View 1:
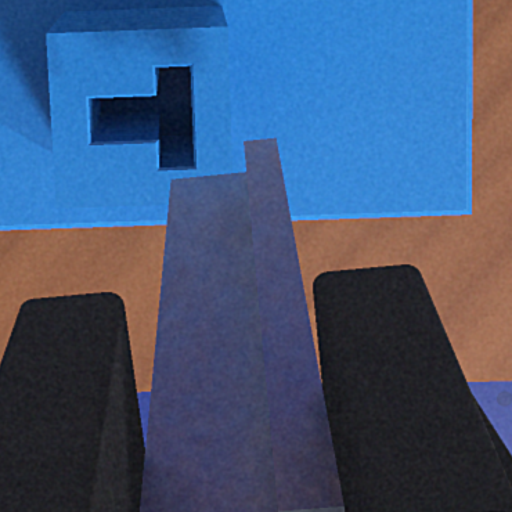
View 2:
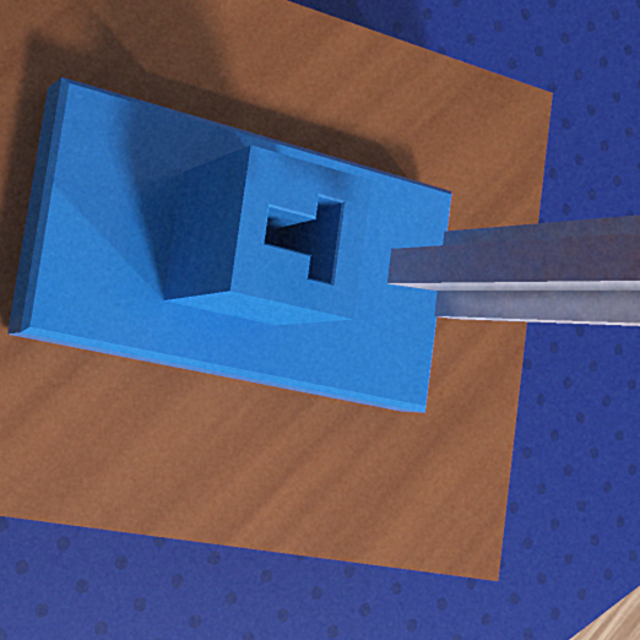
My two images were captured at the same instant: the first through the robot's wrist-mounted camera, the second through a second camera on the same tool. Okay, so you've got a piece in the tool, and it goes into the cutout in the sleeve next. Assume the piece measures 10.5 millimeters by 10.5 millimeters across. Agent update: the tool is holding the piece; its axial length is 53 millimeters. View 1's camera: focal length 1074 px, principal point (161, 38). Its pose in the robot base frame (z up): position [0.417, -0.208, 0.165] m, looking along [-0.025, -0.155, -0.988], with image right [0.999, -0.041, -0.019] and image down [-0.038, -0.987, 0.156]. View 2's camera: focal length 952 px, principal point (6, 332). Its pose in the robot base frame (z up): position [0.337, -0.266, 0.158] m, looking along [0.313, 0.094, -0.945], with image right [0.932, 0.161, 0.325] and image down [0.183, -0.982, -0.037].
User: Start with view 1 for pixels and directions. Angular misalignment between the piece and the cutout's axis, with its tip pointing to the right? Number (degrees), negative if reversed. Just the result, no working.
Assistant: 1

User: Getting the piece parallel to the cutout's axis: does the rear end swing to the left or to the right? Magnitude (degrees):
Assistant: 1° right

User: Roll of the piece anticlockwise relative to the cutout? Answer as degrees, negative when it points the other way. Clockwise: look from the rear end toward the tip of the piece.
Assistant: 4

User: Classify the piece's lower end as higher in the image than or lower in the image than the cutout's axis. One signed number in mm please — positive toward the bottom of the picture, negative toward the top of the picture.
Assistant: 4

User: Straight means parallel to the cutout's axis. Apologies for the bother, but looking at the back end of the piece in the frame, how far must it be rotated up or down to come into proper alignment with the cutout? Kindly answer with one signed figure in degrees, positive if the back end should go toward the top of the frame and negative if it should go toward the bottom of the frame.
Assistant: +5°

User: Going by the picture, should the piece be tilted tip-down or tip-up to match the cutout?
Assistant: tip-down
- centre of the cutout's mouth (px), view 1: (140, 119)
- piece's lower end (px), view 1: (227, 194)
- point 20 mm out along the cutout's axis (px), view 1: (132, 169)
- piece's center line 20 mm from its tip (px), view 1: (231, 290)
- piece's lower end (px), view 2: (425, 271)
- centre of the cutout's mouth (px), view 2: (303, 233)
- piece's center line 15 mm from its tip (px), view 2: (523, 268)
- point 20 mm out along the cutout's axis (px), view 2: (412, 209)
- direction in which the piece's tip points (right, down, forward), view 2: [-0.28, -0.04, 0.96]
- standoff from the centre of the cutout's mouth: 13 mm
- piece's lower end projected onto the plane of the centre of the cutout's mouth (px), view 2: (352, 281)
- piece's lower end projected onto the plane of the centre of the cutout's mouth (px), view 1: (222, 157)

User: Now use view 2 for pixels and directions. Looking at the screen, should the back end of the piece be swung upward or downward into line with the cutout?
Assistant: upward

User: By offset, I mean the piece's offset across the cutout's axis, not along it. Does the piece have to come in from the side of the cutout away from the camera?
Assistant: Yes

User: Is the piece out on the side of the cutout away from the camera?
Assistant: Yes
